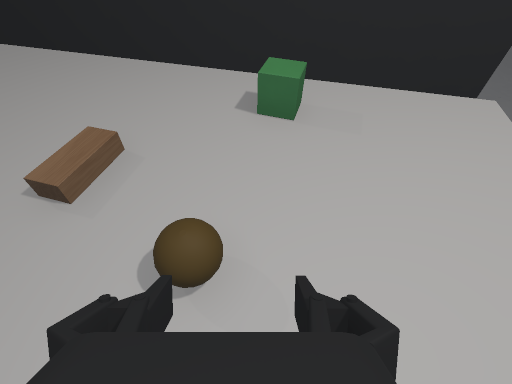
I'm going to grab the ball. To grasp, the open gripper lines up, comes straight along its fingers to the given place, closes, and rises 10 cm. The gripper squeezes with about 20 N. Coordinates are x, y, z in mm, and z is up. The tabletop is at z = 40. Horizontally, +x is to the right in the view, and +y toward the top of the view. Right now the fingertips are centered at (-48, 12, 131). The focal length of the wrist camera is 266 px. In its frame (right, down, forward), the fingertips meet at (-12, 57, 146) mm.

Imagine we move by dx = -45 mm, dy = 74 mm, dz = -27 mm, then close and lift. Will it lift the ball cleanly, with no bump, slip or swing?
No.

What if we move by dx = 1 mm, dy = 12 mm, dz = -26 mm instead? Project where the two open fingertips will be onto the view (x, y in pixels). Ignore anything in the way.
(186, 292) and (289, 292)
